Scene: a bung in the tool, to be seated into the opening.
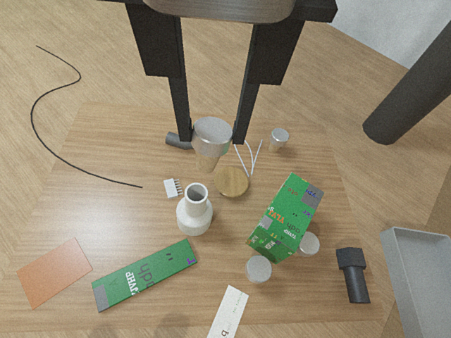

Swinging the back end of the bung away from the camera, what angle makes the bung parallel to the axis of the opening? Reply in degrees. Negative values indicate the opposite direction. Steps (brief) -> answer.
If it were straight, the bung would be seen about 34° from end-on
It's seen about 42° from end-on
Its back end leans 42 - 34 = 8° away from the camera, so its lower end points towards the camera
So: -8

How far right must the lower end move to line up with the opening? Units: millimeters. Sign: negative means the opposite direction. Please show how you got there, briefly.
Lower end at (205, 166), opening at (196, 192)
Gap along the axis ≈ 73.6 mm
Pushed straight in, it lands at (201, 200)
Its miss has a component of 5.4 px right
Scale that way ≈ 0.86 px/mm
Offset = 5.4 / 0.86 = 6.3 mm
So: -6.3

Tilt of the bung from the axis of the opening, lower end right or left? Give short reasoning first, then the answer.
Lower end at (205, 166)
30 mm back along its center line: (210, 142)
If it were straight, that would be at (208, 145)
The difference has a component of 2.3 px right
At about 1.25 px/mm, that's 2.3 / 1.25 = 1.8 mm
Its back end leans asin(1.8 / 30) = 3° that way, so its lower end points left
So: left

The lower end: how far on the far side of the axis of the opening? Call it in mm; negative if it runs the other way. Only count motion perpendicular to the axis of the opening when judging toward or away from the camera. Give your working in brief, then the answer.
Lower end at (205, 166), opening at (196, 192)
Gap along the axis ≈ 73.6 mm
Pushed straight in, it lands at (201, 200)
Its miss has a component of 7.6 px towards the camera
Scale that way ≈ 0.77 px/mm
Offset = 7.6 / 0.77 = 9.9 mm
So: -9.9

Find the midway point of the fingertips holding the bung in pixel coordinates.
(212, 137)

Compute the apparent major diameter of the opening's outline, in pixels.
19 px

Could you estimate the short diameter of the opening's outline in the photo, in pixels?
17 px

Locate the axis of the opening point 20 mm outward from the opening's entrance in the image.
(197, 184)

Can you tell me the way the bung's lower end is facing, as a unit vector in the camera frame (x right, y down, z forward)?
[-0.22, 0.63, 0.74]
